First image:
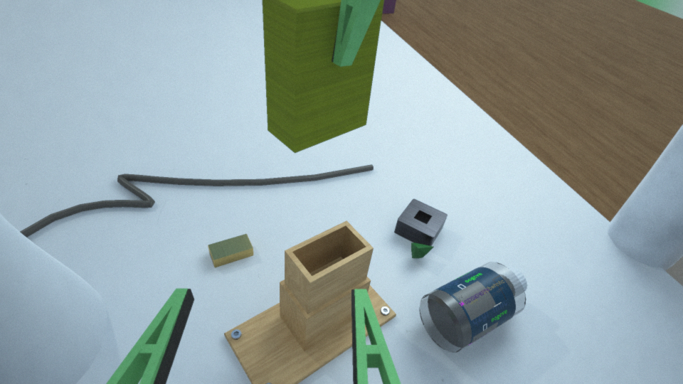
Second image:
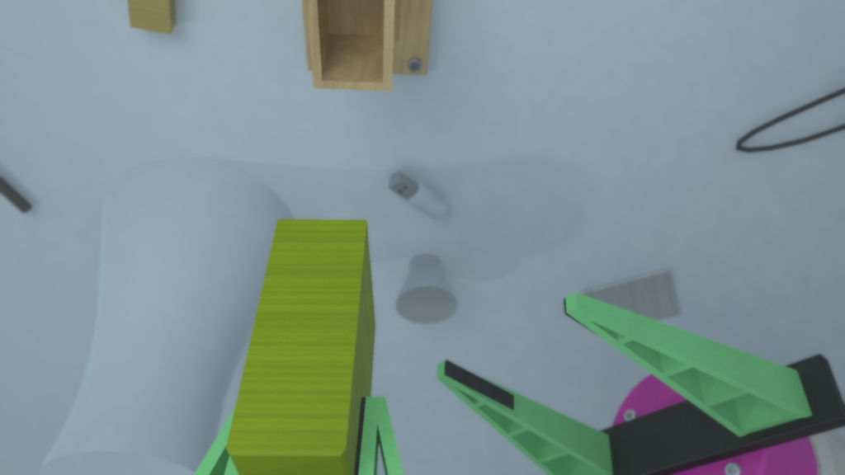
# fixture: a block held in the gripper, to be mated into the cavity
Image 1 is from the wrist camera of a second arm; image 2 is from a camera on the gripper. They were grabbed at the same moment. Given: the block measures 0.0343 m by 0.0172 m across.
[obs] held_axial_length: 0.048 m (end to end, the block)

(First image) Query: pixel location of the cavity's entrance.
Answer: (329, 249)
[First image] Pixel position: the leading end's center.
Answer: (318, 129)
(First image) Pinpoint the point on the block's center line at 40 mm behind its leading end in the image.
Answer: (324, 22)
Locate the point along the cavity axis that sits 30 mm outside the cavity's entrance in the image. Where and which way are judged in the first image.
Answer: (334, 209)
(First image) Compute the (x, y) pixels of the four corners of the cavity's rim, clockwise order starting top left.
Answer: (292, 251), (345, 225), (366, 246), (311, 276)
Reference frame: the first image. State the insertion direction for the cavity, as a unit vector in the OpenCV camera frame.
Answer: [-0.10, 0.74, 0.67]
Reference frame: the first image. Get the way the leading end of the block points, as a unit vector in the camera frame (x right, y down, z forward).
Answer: [-0.08, 0.75, 0.65]
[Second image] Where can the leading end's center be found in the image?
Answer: (331, 274)
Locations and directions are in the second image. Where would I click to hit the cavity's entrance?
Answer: (351, 27)
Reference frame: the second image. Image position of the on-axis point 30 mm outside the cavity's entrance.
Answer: (344, 88)
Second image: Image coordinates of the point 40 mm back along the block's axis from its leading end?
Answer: (307, 452)
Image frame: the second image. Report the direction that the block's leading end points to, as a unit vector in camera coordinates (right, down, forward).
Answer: [0.00, -0.73, 0.69]
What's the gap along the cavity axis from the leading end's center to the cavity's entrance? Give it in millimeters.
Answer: 79.9 mm
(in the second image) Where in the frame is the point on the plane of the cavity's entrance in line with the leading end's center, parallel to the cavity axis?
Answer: (351, 69)
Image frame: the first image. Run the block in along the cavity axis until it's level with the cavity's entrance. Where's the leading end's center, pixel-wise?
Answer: (308, 259)
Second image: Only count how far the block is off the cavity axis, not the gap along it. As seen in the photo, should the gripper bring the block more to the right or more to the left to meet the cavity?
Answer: It should bring it more to the left.
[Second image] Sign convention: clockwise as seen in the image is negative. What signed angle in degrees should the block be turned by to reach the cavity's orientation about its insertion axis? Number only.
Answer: -3.2
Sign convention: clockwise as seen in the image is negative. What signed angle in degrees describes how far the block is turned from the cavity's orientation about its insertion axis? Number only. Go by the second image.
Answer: 3.2
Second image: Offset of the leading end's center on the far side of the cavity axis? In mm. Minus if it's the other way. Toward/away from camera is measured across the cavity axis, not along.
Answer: 13.2
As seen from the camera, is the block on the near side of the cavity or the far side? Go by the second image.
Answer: far
